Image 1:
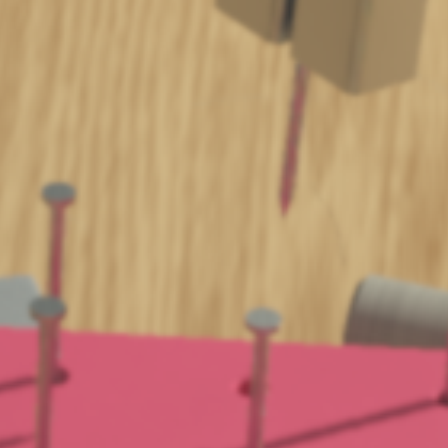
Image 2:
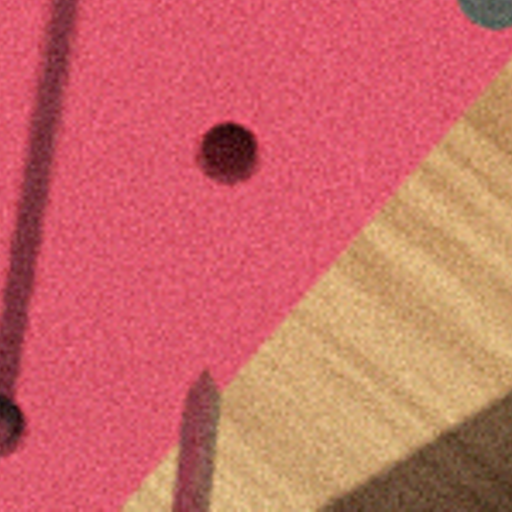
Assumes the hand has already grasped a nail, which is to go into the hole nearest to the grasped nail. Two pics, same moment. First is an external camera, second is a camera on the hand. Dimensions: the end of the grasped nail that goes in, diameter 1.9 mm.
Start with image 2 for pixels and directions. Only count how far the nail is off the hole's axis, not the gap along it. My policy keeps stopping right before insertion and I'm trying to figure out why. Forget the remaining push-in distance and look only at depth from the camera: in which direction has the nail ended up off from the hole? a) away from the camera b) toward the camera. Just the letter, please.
a
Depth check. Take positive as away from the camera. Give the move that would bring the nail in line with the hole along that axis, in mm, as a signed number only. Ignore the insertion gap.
-3.2
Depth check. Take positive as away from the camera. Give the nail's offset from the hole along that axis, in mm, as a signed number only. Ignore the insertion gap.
+3.2
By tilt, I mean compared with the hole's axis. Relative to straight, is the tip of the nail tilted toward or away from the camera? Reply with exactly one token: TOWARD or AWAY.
TOWARD
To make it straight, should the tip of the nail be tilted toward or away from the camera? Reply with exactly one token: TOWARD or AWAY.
AWAY
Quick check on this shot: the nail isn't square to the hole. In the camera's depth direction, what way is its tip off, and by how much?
Toward the camera, 4°
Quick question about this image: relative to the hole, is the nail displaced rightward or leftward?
It's displaced rightward.
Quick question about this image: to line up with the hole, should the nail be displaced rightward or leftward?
It should be displaced leftward.
